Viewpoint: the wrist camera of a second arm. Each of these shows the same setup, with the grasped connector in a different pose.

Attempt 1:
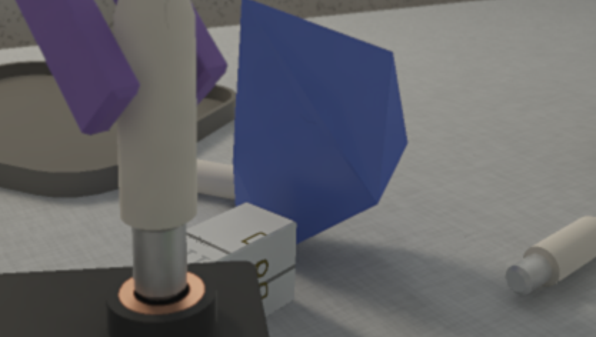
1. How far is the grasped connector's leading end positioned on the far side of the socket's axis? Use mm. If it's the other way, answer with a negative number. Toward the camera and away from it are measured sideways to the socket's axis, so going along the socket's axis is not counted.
0
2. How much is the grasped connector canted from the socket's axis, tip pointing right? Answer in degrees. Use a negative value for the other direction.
+0.4
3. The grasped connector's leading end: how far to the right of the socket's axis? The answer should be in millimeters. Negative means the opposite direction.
0
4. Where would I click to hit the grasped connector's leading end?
(160, 290)
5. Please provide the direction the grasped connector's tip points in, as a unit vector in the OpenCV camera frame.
[-0.02, 0.98, 0.20]

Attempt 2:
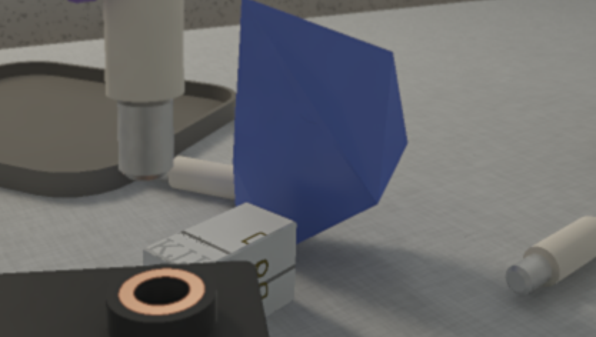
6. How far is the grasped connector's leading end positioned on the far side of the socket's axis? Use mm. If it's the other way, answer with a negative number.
+3
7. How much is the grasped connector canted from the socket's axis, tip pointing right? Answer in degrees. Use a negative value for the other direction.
-0.2
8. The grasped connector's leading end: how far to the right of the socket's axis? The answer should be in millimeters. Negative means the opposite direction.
-2
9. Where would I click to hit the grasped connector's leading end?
(146, 174)
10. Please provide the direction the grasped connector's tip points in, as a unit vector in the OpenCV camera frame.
[-0.02, 0.99, 0.16]

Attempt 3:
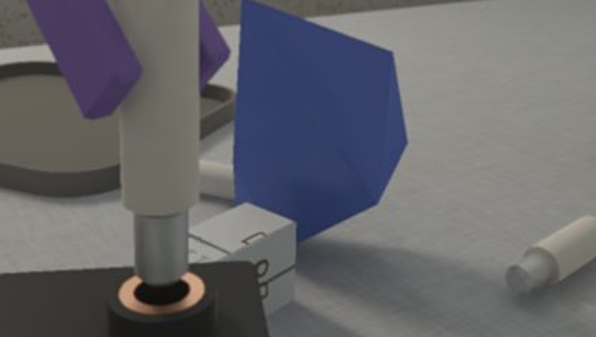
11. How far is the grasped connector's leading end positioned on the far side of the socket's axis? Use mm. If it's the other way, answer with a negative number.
0
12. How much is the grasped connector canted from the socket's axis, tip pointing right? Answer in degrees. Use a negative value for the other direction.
0.0
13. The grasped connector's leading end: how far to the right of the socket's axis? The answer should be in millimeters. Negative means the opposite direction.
0
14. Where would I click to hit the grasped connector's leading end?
(161, 276)
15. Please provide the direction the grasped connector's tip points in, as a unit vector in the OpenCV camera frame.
[-0.02, 0.98, 0.21]

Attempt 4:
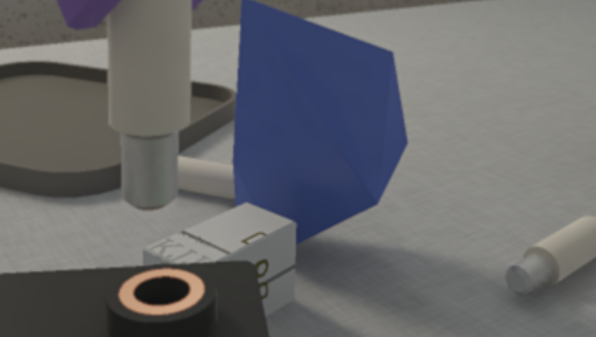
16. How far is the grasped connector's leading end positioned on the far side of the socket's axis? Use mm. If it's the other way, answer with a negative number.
-1
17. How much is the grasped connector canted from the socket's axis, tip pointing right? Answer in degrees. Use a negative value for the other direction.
-0.8
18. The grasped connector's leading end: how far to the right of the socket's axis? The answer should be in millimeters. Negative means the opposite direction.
-2
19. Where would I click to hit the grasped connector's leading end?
(150, 201)
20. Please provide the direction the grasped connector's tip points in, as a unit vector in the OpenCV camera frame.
[-0.05, 0.97, 0.25]

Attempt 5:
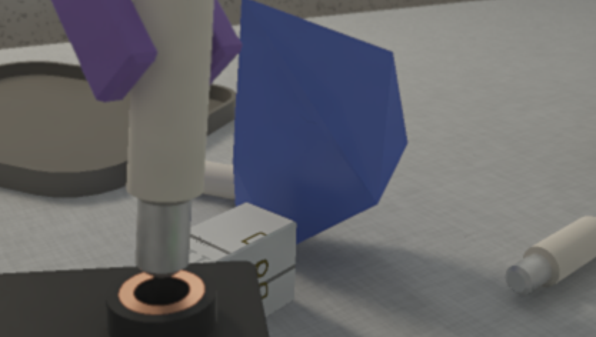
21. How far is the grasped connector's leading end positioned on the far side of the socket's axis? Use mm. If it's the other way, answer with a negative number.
0
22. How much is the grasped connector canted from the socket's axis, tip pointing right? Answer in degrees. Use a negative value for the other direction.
-3.3
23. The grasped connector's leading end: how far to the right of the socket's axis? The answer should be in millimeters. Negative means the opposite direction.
0
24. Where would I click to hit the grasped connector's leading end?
(161, 269)
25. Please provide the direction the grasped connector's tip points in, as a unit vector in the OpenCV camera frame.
[-0.07, 0.99, 0.13]

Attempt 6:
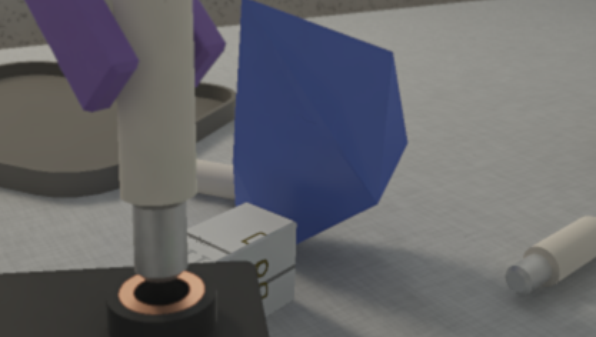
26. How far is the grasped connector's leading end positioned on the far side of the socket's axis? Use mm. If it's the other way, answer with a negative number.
0
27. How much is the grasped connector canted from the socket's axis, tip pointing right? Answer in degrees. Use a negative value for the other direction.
+0.9
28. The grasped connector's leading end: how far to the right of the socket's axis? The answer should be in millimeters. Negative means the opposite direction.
0
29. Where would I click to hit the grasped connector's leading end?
(161, 274)
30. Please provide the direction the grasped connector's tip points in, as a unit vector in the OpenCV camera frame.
[0.01, 0.99, 0.10]

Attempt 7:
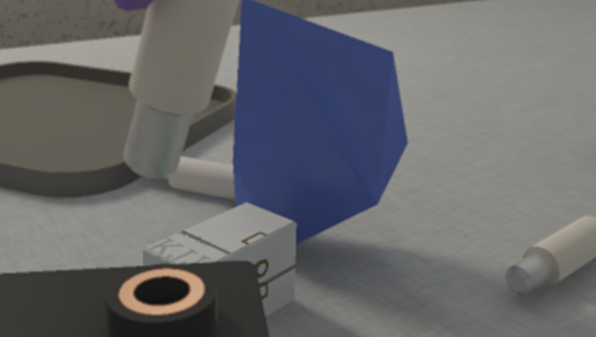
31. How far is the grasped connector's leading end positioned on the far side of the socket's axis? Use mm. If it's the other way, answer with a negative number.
0
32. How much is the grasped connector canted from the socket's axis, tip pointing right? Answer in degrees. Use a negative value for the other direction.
-13.6
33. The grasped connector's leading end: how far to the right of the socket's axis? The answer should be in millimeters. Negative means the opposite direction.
-2
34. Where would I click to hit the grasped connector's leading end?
(149, 166)
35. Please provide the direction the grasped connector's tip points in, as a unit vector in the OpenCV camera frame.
[-0.29, 0.89, 0.36]

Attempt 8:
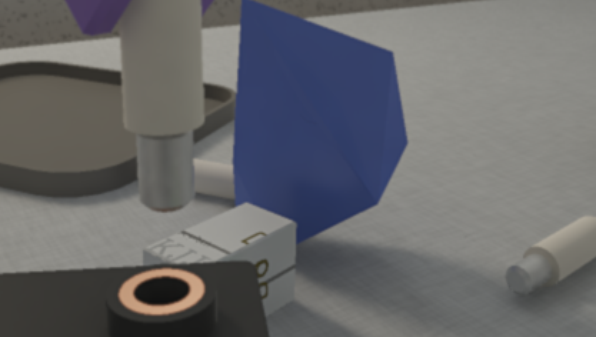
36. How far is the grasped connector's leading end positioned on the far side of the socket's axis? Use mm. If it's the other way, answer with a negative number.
-1
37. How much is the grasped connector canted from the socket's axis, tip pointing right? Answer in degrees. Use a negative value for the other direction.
+1.3
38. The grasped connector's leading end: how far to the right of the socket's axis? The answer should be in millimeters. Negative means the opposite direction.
+1
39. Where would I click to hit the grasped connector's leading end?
(167, 204)
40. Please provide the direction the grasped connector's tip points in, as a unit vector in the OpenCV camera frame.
[0.00, 0.98, 0.20]
